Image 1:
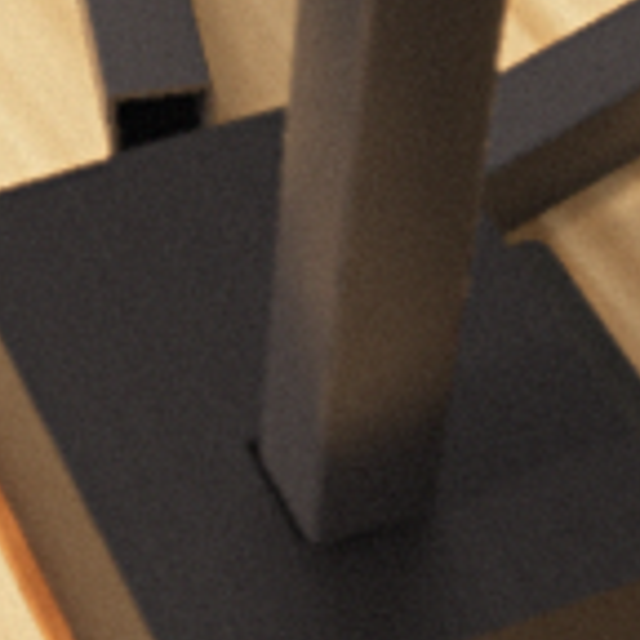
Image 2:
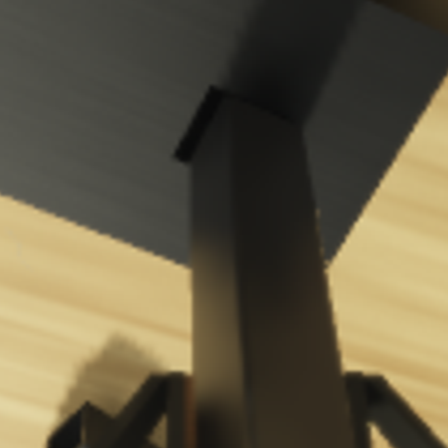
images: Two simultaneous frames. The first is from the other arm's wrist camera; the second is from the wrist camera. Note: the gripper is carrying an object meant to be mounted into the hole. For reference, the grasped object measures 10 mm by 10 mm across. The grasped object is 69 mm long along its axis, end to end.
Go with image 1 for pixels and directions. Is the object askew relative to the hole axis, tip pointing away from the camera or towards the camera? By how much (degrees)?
4° towards
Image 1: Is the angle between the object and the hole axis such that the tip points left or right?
left
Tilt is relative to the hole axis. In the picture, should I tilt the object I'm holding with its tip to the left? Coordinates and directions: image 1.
No
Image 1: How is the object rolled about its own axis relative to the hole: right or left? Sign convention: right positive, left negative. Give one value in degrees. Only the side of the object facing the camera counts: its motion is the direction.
-1
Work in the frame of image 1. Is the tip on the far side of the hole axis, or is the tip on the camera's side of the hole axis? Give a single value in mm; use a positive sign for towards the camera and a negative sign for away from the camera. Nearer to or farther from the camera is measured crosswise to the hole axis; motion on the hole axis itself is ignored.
+1.5
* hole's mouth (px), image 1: (337, 470)
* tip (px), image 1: (346, 480)
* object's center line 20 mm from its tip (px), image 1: (370, 273)
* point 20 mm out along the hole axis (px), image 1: (339, 276)
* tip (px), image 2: (245, 148)
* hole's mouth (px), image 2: (232, 139)
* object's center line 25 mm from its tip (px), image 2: (255, 252)
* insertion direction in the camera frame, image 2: [0.00, -0.52, 0.85]
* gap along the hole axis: 0.7 mm
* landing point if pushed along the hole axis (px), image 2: (245, 144)
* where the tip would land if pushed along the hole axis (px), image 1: (346, 486)
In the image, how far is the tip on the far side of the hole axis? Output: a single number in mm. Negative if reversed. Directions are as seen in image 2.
+0.8
